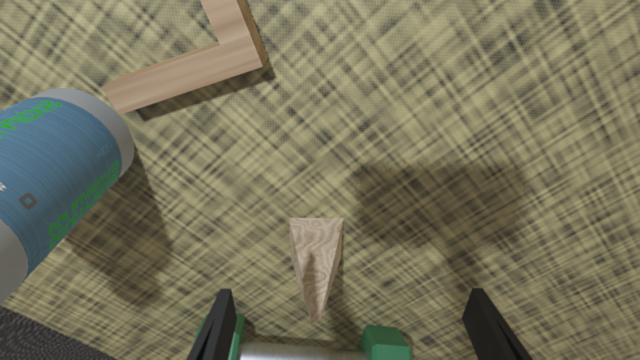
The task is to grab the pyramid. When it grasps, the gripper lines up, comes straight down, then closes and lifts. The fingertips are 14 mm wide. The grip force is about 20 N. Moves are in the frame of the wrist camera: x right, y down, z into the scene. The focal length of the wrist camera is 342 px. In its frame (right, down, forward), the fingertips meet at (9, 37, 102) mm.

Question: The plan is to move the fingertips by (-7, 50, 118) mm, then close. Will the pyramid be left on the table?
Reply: Yes

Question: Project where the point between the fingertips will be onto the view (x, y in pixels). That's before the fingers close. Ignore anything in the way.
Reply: (323, 315)

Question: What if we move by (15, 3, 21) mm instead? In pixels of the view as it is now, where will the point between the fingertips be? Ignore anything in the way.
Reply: (385, 291)

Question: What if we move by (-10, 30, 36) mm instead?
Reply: (317, 346)
